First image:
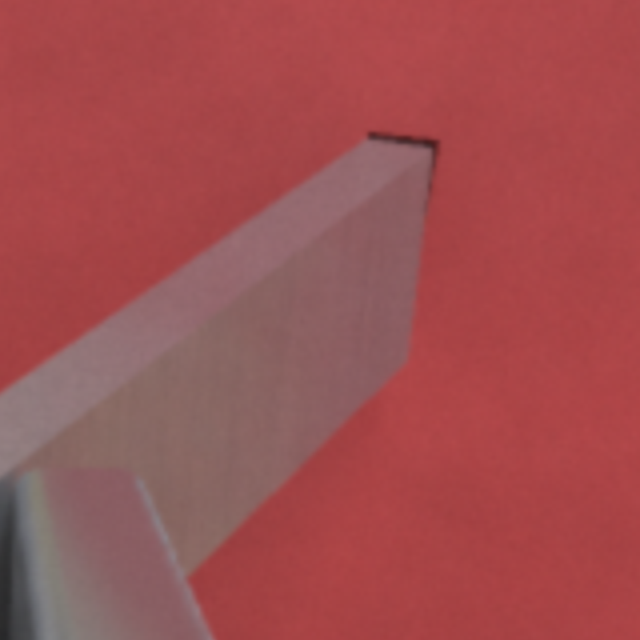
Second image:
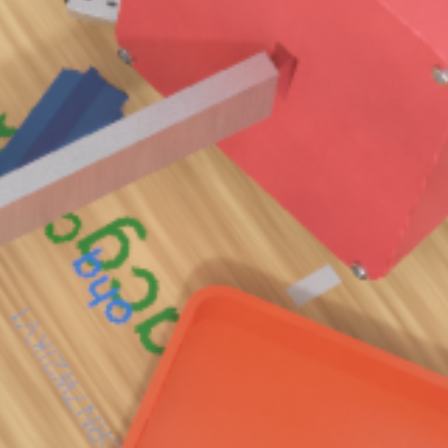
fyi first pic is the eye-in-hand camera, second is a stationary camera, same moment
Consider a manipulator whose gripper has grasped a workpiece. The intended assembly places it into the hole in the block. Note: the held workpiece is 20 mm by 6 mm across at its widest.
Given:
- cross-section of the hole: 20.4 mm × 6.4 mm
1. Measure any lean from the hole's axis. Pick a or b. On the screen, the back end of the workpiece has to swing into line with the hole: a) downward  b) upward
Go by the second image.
a

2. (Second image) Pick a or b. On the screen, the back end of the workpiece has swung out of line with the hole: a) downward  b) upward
b

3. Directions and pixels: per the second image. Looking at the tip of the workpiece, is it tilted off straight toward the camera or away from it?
Toward

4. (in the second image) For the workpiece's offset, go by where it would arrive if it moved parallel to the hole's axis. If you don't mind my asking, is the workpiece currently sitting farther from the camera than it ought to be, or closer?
closer

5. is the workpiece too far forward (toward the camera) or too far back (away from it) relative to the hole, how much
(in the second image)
too far forward, 1 mm
